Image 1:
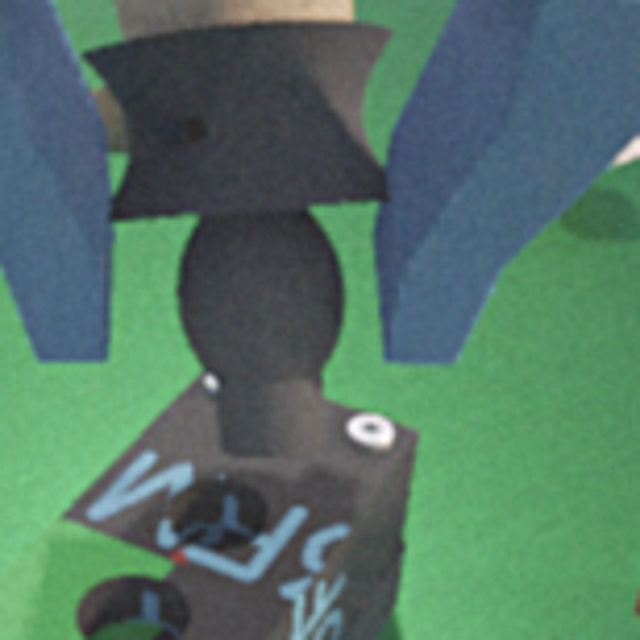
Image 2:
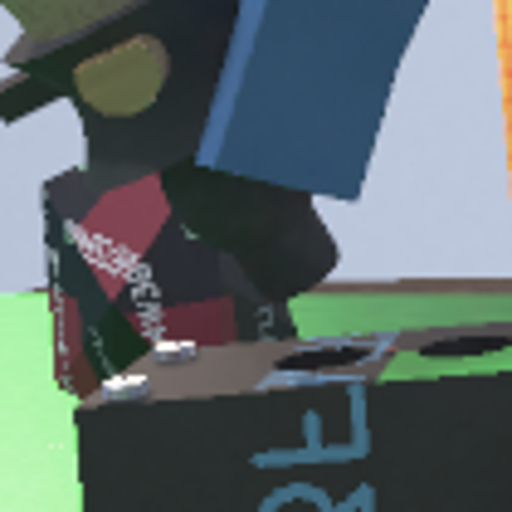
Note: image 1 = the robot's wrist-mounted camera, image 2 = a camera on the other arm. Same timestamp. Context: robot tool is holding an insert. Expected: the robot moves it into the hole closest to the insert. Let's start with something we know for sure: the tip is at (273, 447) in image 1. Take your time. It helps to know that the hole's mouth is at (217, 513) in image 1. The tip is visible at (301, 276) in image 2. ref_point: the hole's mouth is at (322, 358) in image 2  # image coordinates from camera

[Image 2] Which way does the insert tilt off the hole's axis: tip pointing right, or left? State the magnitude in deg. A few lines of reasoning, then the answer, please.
Tip at (301, 276)
30 mm back along its center line: (196, 109)
If it were straight, that would be at (284, 74)
The difference has a component of 89.1 px left
At about 7.07 px/mm, that's 89.1 / 7.07 = 12.6 mm
Its upper end leans asin(12.6 / 30) = 25° that way, so its tip points right
So: right, 25 degrees
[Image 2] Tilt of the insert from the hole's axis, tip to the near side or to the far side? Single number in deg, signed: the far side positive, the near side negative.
15
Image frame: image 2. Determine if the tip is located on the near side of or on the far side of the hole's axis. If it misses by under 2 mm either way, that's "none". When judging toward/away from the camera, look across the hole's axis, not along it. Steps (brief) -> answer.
Image 2: tip at (301, 276), hole at (322, 358)
Image 1: tip at (273, 447), hole at (217, 513)
Let g be the gap along the axis, d the offset away from image 2's camera, and s the offset to the right in image 2
s ≈ -1.9 mm
In image 2 it looks 12.3 mm out along the axis: 0.98 g + 0.2 d = 12.3
In image 1 it looks 6.8 mm across the axis (right is positive): 0.96 d - 0.28 s = 6.8
Solving: g = 11.2 mm, d = 6.5 mm
So: far side
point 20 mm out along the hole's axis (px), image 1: (219, 390)
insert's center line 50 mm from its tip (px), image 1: (238, 44)
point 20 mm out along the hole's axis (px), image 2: (310, 220)
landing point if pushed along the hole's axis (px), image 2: (308, 351)
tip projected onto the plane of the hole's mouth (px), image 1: (270, 514)
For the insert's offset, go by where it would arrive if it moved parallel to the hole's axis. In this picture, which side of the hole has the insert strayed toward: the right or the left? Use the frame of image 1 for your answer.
It has strayed toward the right.
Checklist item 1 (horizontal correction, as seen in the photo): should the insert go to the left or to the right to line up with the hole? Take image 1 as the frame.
Left
